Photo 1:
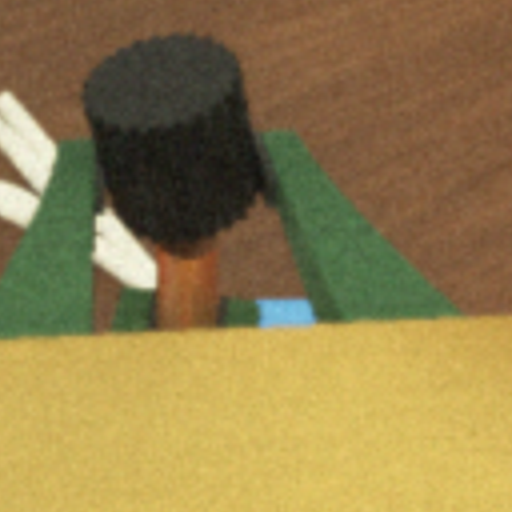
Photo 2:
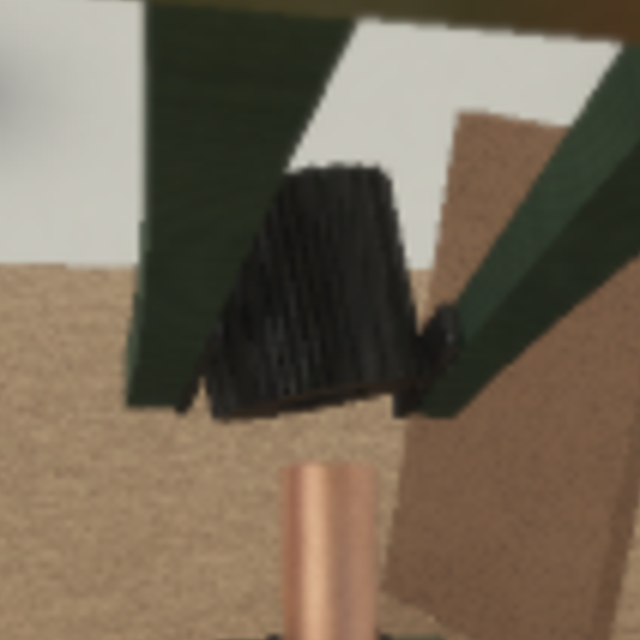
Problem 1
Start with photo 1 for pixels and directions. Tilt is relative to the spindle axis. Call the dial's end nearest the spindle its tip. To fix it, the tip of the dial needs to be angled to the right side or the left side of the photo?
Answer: It needs to be angled to the left side.
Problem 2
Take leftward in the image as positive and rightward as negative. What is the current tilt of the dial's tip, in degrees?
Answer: -10.5°
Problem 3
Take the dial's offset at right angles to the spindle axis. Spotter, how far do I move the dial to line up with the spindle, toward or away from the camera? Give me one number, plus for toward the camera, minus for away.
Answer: +2.0 mm
